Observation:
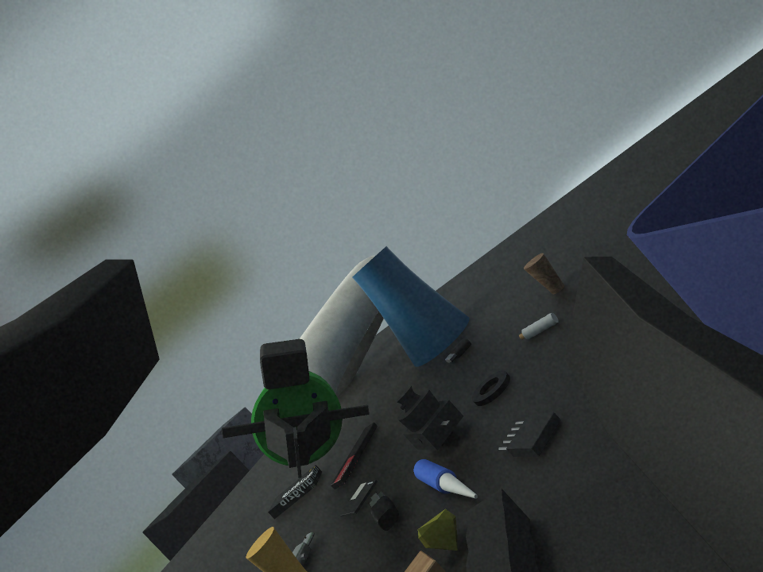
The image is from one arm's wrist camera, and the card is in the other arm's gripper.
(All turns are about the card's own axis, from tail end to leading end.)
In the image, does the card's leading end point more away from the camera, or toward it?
Toward

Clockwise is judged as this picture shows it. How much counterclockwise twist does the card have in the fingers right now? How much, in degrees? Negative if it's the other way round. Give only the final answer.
0.0
